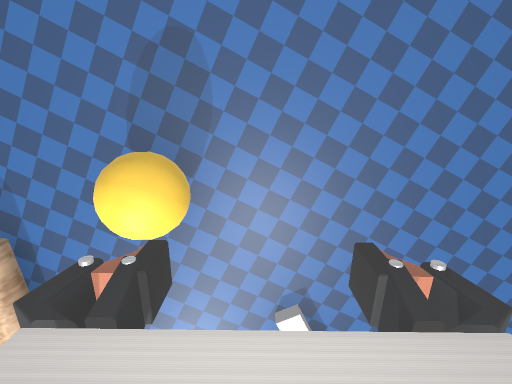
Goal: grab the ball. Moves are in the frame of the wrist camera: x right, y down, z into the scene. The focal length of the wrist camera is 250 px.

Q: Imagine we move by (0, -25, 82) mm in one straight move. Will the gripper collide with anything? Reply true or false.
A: true
